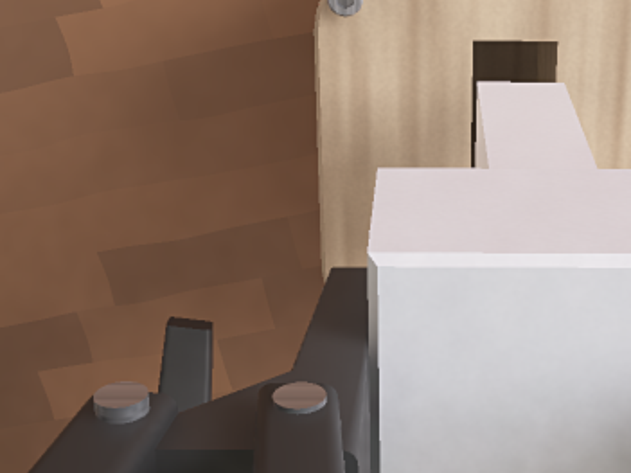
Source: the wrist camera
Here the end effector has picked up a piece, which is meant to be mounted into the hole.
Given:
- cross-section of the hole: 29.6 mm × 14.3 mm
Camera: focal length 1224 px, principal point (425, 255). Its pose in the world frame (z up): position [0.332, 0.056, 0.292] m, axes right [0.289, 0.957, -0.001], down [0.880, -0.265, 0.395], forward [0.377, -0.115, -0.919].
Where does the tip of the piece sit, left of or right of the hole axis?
left
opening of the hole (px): (512, 125)
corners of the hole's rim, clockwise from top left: (473, 40), (557, 41), (550, 205), (469, 205)
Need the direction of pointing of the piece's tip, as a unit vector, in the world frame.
[0.00, 0.00, -1.00]
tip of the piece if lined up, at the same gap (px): (517, 147)
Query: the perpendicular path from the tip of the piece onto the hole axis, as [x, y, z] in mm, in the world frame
[-3.2, 0.9, 0.0]
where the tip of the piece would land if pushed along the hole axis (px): (512, 144)
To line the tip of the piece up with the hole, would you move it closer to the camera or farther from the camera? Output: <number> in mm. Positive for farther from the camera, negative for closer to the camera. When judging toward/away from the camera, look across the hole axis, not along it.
-3.3
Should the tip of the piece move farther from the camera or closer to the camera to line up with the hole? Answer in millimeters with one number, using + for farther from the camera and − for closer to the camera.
-3.3
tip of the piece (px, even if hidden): (517, 166)
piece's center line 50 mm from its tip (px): (542, 293)
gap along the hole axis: 12.1 mm
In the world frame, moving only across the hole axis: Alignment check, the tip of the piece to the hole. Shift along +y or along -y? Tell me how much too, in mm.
+y, 0.9 mm
